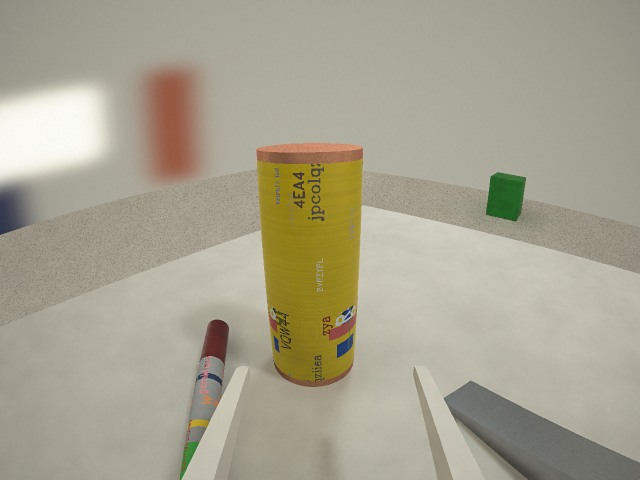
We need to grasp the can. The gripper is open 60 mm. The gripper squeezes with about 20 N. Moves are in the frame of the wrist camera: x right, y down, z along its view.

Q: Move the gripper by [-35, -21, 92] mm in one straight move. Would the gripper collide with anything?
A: Yes

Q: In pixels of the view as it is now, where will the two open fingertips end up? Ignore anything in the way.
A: [226, 281] and [319, 282]

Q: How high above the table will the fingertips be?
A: 50 mm

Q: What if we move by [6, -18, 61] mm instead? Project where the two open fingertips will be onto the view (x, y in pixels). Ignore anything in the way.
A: [283, 294] and [395, 294]

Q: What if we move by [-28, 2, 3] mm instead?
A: [183, 366] and [337, 375]

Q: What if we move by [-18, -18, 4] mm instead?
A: [204, 318] and [365, 322]

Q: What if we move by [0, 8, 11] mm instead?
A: [256, 377] and [405, 376]
